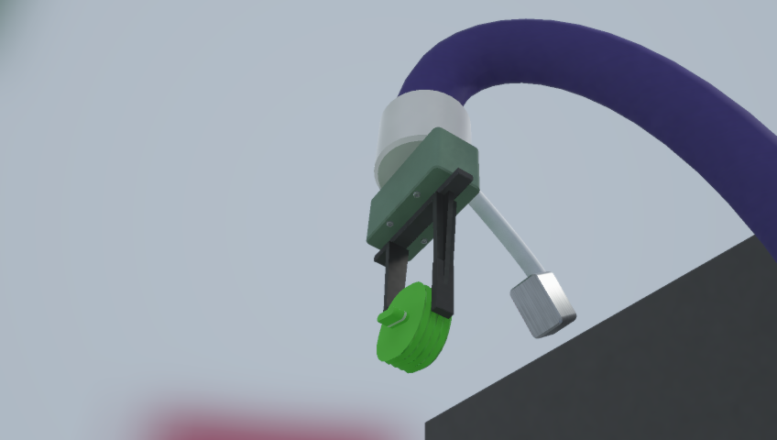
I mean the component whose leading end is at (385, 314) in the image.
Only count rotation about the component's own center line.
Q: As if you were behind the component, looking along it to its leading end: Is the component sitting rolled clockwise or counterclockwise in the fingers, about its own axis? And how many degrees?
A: counterclockwise, 16.8°
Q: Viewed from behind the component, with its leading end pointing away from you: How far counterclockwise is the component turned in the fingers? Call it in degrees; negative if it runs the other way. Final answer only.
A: 16.8
